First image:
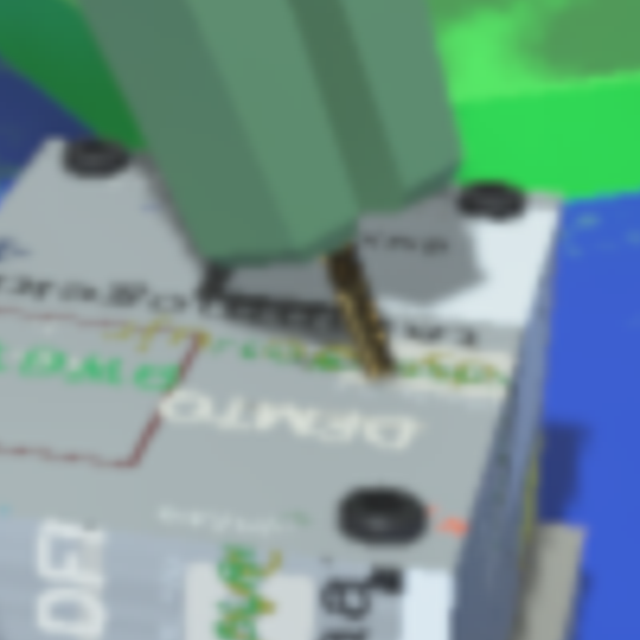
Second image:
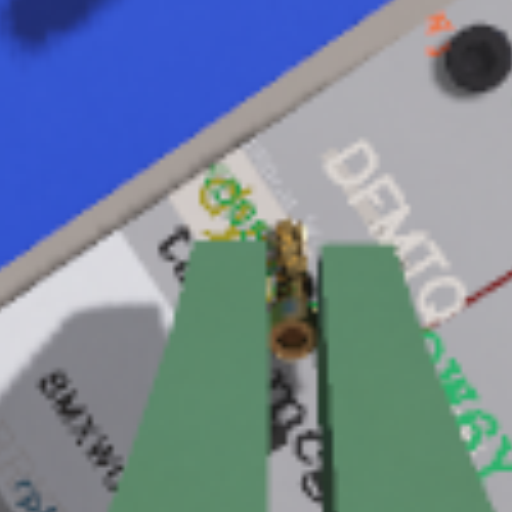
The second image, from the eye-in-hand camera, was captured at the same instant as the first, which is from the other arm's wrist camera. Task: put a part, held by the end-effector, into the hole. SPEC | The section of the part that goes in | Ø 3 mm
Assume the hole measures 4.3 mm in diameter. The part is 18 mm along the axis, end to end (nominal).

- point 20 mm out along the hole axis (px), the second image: [251, 334]
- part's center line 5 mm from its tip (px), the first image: [359, 312]
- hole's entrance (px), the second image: [290, 290]
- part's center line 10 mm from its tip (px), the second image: [290, 288]
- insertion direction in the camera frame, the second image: [0.21, -0.17, 0.96]
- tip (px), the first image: [381, 374]
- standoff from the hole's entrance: 0.0007 m
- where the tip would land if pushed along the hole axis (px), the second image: [290, 230]
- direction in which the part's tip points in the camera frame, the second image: [0.03, -0.52, 0.85]
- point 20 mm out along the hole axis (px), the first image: [340, 107]
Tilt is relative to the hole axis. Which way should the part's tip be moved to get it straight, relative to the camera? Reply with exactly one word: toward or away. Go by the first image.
away
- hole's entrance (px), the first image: [325, 358]
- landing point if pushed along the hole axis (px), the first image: [381, 382]
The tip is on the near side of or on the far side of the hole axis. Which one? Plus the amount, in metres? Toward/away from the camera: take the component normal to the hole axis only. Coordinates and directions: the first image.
0.0038 m to the near side
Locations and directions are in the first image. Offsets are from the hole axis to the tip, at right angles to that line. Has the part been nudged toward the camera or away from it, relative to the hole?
Toward it
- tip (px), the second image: [289, 231]
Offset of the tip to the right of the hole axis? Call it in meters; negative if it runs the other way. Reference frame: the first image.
0.0042
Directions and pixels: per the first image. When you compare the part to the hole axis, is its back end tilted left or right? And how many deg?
22 degrees left
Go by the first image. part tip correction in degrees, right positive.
-22
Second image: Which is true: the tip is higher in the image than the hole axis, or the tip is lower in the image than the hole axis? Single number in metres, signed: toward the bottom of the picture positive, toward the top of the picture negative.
-0.0057
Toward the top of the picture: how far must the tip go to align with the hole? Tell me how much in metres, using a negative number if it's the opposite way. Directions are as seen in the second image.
-0.0057
